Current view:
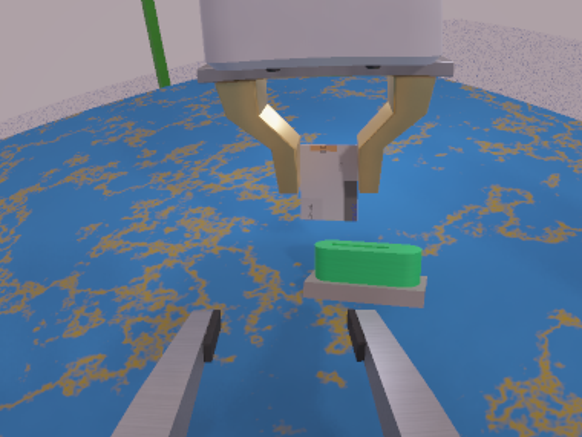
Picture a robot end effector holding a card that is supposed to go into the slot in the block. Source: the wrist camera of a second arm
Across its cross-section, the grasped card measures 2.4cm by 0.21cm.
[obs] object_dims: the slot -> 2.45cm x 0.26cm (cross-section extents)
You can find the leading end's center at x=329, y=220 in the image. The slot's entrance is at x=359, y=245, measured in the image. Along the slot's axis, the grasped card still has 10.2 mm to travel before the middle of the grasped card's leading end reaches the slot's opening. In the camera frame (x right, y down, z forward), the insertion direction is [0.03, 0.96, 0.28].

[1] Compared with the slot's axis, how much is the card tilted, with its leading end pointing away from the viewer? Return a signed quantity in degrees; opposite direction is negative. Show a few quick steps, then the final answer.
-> If it were straight, the card would be seen about 77° from end-on
It's seen about 76° from end-on
Its back end leans 77 - 76 = 1° toward the viewer, so its leading end points away from the viewer
Answer: 1

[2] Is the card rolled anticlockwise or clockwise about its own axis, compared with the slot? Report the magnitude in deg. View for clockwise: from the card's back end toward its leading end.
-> 5° anticlockwise

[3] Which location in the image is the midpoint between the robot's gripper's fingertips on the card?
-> x=329, y=184

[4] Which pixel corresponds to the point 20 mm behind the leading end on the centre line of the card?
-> x=329, y=173

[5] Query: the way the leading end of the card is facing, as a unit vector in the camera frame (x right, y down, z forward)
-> [0.02, 0.96, 0.29]

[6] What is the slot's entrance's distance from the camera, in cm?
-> 20.6 cm

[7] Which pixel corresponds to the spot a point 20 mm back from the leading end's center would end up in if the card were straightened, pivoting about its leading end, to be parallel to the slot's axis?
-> x=328, y=173

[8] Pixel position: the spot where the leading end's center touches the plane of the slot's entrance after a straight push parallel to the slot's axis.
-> x=329, y=243
